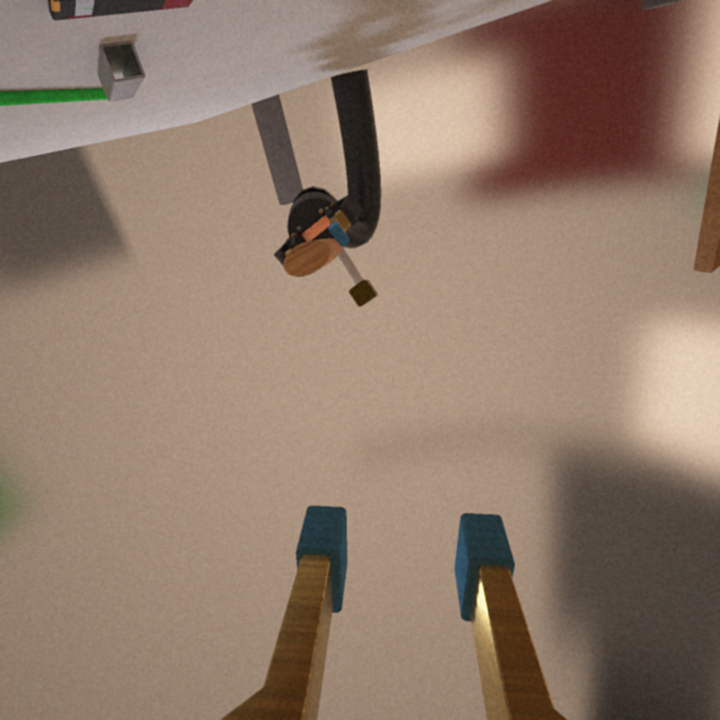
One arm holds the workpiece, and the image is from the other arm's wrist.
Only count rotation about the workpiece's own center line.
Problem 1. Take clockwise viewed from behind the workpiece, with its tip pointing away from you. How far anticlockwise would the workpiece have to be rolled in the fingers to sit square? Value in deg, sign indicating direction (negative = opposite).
-9
